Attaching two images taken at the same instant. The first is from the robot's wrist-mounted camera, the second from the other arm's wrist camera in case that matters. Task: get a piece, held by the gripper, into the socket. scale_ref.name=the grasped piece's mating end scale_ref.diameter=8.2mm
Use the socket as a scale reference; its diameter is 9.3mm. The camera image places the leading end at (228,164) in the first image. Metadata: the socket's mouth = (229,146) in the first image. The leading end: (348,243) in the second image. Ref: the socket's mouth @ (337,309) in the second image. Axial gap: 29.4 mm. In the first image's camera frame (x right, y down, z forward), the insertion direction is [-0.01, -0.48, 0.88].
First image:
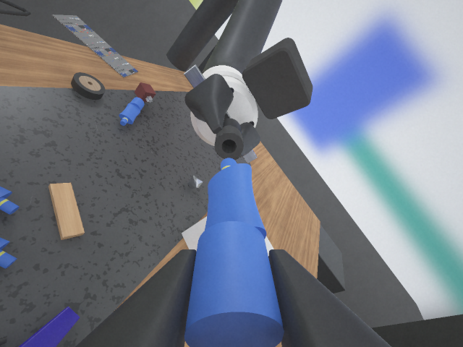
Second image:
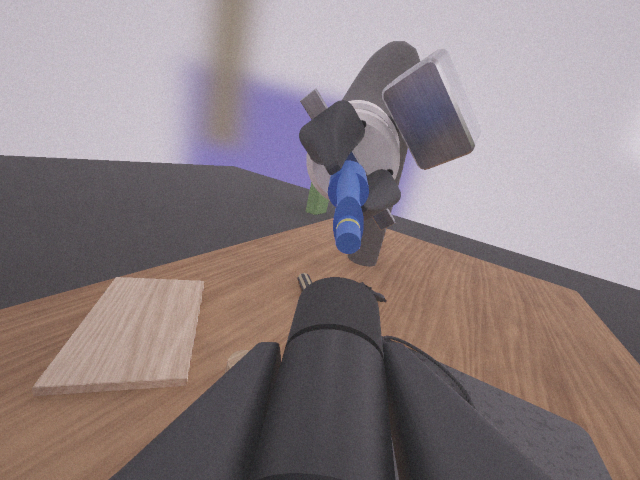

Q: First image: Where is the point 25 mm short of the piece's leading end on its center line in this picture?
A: (229,194)

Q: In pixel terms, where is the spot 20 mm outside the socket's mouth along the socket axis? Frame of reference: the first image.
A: (229,160)

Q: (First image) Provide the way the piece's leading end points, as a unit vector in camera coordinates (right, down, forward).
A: [-0.03, -0.50, 0.86]

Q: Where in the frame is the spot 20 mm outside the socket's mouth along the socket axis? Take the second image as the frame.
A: (341,261)

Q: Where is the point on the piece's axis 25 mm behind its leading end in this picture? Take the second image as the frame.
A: (348,212)

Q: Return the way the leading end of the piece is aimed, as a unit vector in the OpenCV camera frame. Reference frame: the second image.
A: [-0.09, 0.47, -0.88]

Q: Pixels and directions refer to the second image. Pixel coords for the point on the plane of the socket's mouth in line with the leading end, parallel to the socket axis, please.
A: (344,306)

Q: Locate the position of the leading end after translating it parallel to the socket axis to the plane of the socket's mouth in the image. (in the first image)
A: (228,143)

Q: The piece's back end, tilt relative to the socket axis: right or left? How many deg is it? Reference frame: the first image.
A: Right, 1°

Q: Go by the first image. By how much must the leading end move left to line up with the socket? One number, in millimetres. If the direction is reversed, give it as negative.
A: 0

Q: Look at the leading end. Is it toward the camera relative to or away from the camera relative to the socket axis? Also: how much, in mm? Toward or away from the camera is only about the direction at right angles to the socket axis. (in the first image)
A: Toward, 2 mm

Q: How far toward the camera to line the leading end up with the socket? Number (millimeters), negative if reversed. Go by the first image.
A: -2

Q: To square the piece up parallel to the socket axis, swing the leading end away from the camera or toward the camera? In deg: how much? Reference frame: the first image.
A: Away, 1°
